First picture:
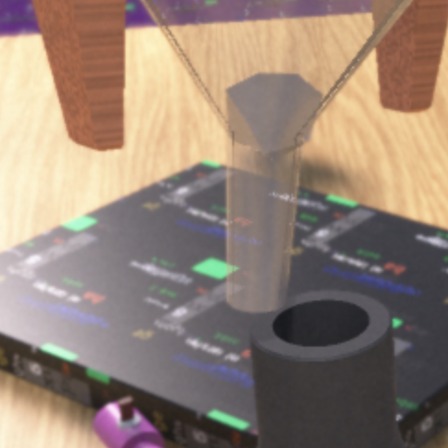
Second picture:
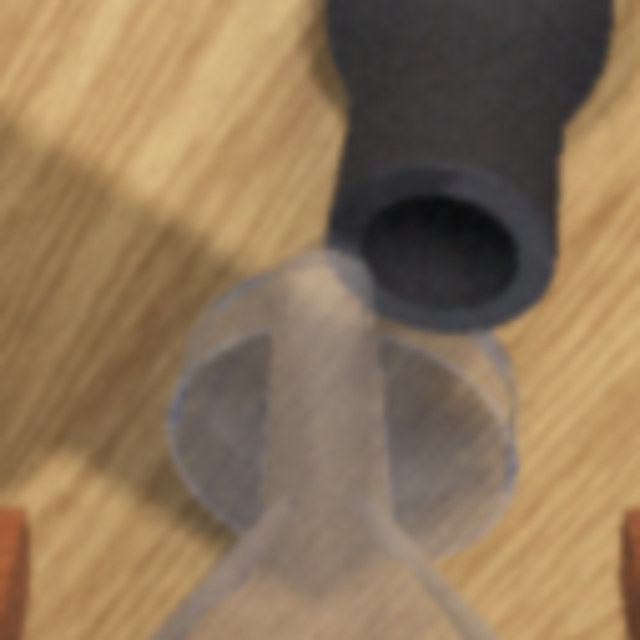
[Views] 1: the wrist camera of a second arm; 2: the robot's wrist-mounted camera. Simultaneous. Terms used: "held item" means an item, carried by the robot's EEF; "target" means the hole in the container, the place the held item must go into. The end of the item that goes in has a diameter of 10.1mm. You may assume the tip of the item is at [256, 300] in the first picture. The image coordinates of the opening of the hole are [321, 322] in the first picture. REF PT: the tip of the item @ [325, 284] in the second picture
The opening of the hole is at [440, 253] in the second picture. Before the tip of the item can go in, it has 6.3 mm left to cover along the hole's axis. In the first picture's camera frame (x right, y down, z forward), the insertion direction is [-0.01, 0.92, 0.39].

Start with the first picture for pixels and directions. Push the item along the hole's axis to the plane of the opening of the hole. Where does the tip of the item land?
[259, 340]

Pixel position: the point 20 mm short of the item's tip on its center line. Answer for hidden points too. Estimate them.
[263, 165]

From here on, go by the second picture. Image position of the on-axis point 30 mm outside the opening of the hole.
[404, 549]

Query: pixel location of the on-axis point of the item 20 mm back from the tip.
[325, 483]

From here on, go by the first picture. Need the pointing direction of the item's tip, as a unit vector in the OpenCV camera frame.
[-0.11, 0.94, 0.31]

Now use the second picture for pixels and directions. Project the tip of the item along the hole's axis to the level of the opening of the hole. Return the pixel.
[335, 231]

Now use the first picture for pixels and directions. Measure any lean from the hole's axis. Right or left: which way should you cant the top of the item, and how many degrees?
Left, 7 degrees

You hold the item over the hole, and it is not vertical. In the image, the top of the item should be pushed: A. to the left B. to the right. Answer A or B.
A

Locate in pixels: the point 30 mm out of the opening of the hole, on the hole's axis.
[308, 129]

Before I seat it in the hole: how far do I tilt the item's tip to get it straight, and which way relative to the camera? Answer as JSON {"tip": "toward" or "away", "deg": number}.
{"tip": "away", "deg": 4}

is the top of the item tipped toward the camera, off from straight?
no

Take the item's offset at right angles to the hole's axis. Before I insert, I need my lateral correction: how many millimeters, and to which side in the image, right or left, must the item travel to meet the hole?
8.8 mm, right

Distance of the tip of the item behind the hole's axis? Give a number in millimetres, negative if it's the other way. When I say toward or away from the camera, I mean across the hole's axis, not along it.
-3.4

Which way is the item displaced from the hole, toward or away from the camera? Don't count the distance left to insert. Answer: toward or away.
toward

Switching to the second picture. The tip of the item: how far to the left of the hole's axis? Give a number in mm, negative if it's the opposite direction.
9.4

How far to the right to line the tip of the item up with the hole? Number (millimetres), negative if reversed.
9.4
